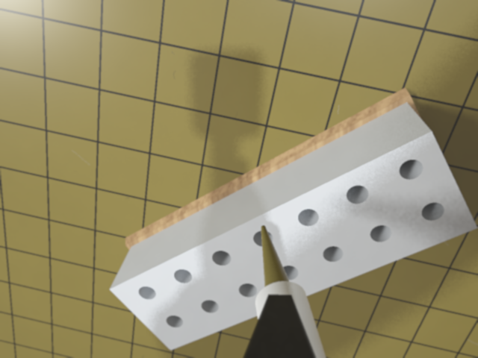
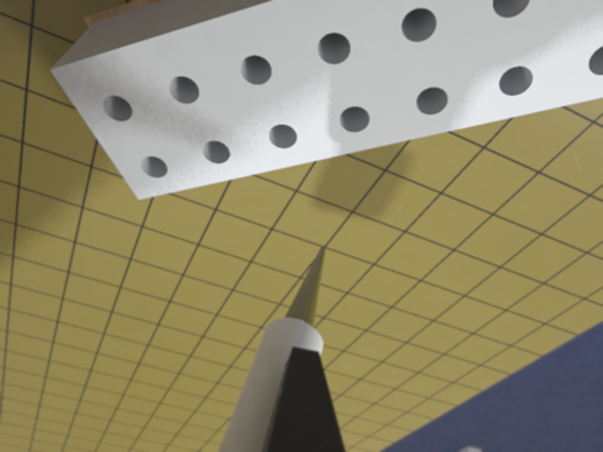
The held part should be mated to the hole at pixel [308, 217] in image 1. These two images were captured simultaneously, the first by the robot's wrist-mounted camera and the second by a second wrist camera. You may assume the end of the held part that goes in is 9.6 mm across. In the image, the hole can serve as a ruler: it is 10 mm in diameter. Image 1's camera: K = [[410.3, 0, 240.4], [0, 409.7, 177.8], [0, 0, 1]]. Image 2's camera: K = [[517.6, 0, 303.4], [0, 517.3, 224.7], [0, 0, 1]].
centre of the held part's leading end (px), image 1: [263, 227]
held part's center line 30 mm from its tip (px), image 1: [276, 282]
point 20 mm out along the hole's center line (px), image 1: [311, 243]
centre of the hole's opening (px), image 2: [282, 136]
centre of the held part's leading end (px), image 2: [322, 249]
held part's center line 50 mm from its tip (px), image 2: [281, 376]
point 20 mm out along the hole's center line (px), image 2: [276, 171]
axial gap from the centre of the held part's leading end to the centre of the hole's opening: 32.5 mm
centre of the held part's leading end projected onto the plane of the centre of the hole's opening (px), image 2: [326, 186]
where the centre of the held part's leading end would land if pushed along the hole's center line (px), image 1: [265, 186]
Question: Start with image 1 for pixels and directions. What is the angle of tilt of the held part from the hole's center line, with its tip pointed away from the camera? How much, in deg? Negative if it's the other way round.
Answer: -3
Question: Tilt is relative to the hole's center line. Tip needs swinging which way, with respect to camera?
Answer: Away from the camera.
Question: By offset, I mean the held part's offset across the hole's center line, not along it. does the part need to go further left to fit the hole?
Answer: no
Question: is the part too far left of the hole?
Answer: yes
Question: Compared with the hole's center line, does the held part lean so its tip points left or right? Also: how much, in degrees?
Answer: left, 10°
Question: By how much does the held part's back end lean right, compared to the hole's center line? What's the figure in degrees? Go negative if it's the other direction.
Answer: +10
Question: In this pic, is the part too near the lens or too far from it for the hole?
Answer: Too near
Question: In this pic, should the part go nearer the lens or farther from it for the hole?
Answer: Farther
